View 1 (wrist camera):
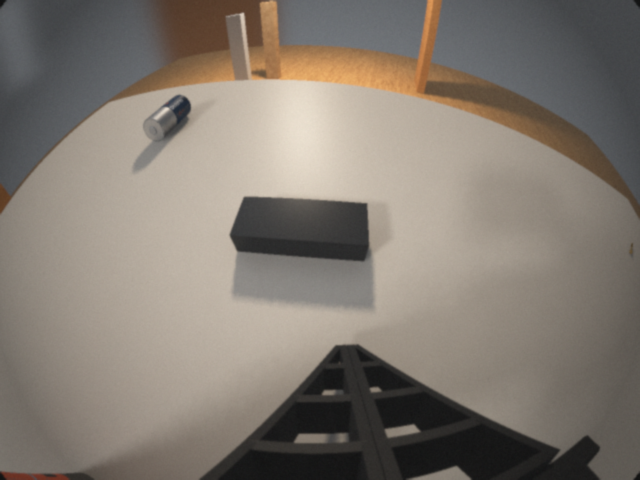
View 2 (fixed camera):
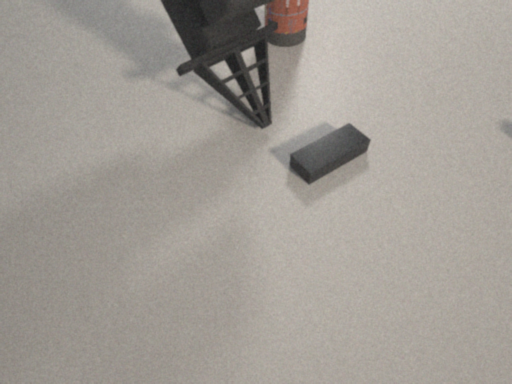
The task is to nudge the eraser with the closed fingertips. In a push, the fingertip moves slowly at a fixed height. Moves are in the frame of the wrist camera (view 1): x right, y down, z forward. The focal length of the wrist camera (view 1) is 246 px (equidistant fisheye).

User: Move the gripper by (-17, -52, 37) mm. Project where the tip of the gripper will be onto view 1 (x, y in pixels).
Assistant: (303, 213)

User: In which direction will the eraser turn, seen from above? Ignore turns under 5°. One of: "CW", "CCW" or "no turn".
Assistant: CCW

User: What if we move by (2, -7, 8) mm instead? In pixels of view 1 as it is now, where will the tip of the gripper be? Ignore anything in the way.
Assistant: (349, 324)

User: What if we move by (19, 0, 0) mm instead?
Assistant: (398, 348)
